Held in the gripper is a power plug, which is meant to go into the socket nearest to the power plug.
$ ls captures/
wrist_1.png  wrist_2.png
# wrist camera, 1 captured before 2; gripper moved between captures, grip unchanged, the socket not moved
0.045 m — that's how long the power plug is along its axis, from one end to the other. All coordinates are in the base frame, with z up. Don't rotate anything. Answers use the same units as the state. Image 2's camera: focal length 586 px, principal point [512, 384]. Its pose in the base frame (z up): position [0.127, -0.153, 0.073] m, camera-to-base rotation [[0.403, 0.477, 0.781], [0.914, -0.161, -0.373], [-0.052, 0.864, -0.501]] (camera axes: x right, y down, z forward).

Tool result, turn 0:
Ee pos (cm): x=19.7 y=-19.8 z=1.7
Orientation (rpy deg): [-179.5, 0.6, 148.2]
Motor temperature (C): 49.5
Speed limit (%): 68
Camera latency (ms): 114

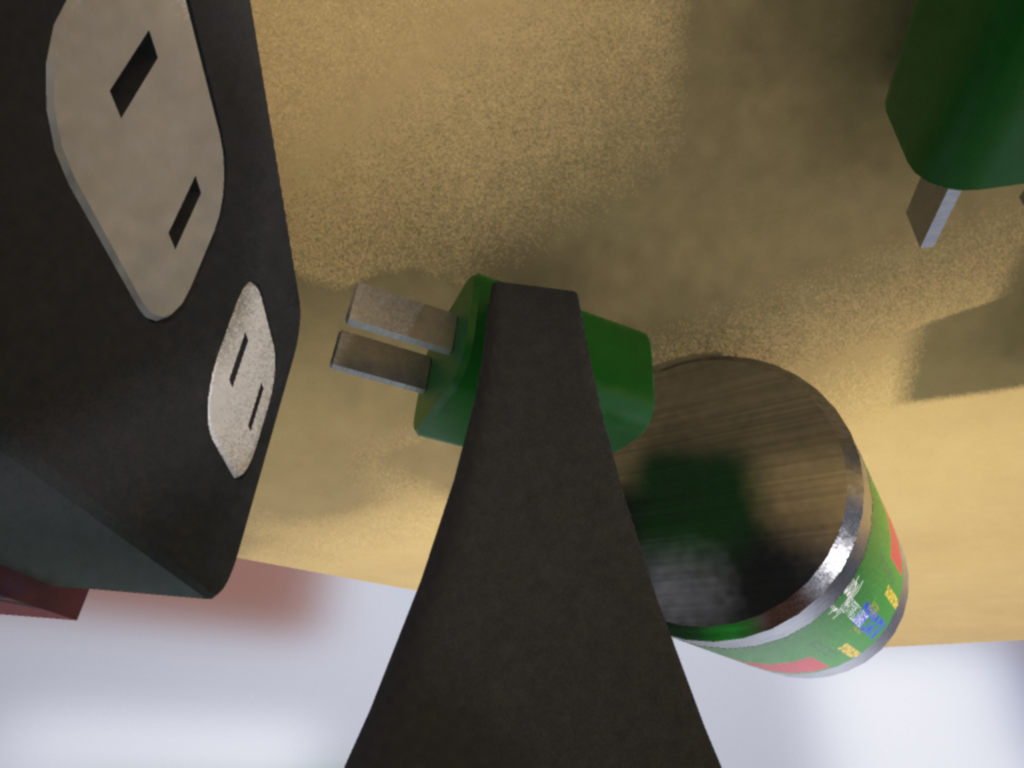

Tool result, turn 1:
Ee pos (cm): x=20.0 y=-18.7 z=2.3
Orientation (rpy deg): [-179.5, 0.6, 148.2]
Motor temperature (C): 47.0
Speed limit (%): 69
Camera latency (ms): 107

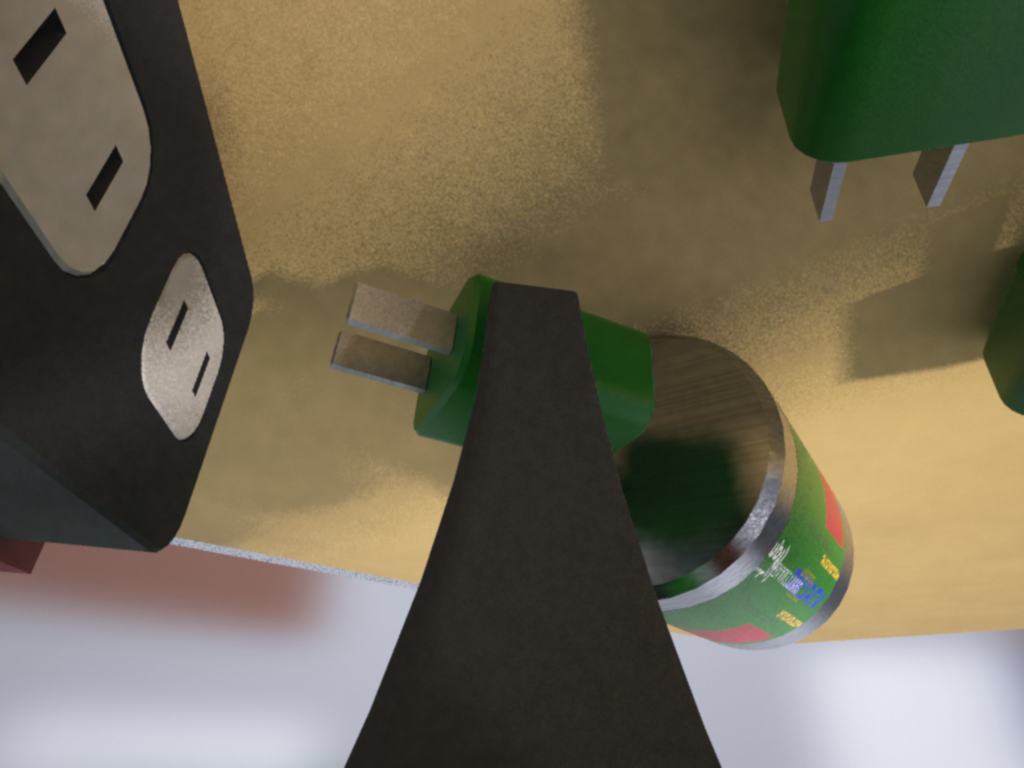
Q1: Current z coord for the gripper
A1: 2.3

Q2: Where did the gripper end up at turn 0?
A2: x=19.7 y=-19.8 z=1.7

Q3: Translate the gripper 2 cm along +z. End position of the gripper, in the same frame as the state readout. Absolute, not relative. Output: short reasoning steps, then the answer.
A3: Now at x=20.0 y=-18.7 z=2.3
Move by x=0.0 y=0.0 z=2.0
x: 20.0 + 0.0 = 20.0
y: -18.7 + 0.0 = -18.7
z: 2.3 + 2.0 = 4.3
Answer: x=20.0 y=-18.7 z=4.3
